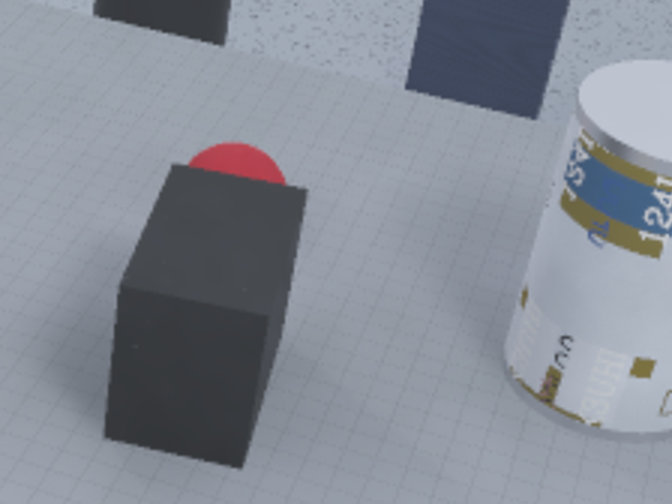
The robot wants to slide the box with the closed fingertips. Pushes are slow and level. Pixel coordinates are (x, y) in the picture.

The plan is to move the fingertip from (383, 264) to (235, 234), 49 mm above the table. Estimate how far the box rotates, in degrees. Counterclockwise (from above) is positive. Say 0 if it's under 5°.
37
